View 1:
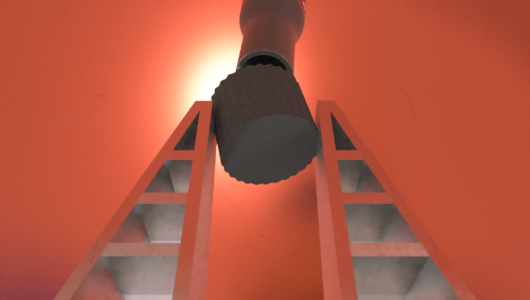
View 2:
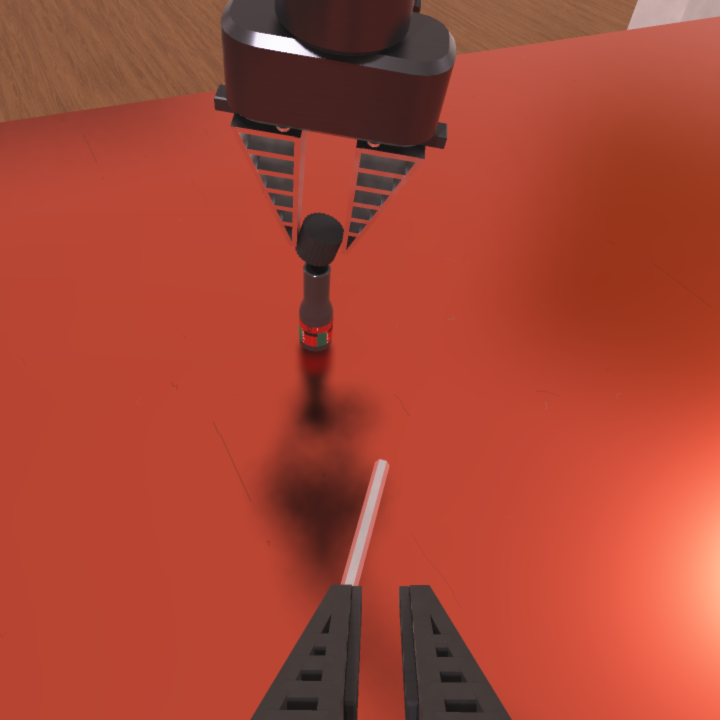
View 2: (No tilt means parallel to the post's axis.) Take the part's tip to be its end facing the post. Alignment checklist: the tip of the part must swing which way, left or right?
right

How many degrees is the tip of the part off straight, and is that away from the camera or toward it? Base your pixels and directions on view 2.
9°, away from the camera

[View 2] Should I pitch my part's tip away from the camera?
No.

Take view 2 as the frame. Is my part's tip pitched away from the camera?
Yes.

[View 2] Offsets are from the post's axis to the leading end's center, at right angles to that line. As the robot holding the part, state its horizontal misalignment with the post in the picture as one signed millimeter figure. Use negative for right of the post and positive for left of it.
+1.1 mm
